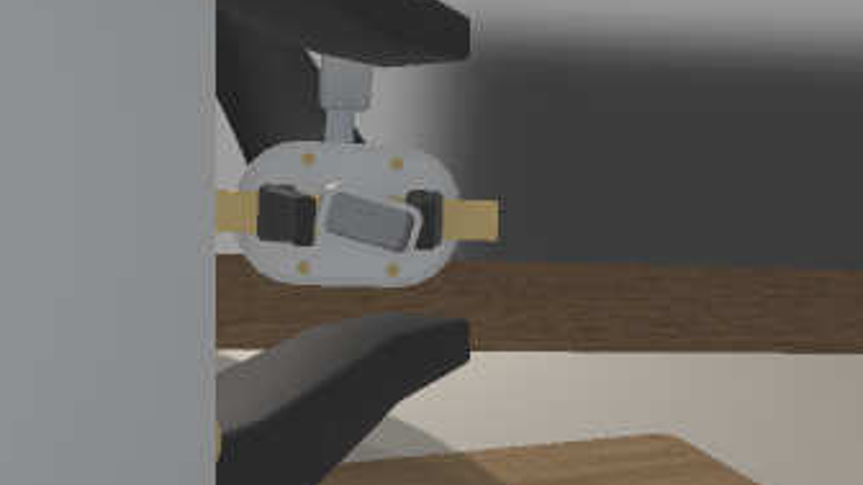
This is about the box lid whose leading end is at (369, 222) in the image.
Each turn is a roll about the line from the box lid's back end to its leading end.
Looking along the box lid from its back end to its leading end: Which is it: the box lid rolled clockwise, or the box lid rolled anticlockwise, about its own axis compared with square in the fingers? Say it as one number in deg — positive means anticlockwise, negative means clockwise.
+15
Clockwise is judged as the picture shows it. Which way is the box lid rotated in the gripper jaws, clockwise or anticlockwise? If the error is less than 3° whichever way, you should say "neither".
Clockwise
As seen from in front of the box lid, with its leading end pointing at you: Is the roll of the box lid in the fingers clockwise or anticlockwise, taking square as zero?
Clockwise
